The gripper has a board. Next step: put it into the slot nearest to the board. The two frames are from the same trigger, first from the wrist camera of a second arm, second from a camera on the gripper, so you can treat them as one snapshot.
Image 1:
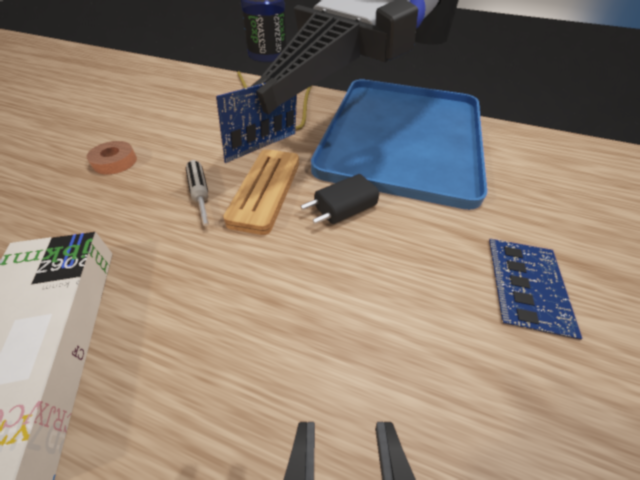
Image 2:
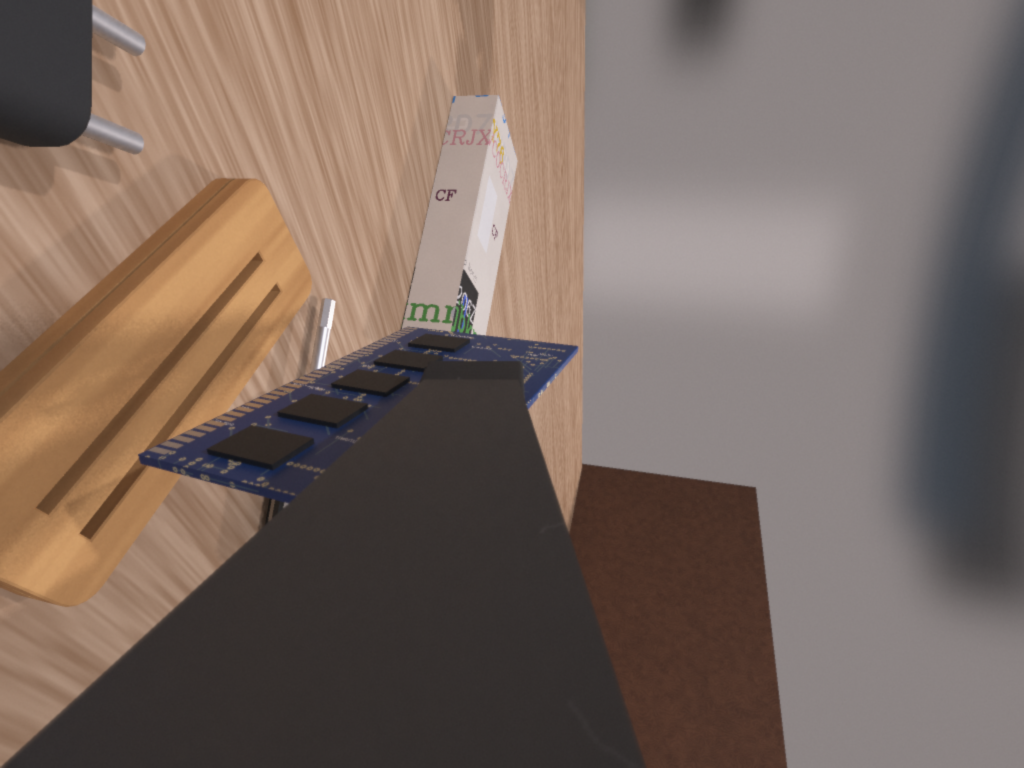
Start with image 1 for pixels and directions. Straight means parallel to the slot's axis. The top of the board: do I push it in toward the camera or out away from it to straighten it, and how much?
In toward the camera, 3.8 degrees
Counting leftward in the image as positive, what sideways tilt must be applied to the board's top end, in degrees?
5.2°
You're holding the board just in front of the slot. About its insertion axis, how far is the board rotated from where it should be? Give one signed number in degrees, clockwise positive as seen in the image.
+28.1°
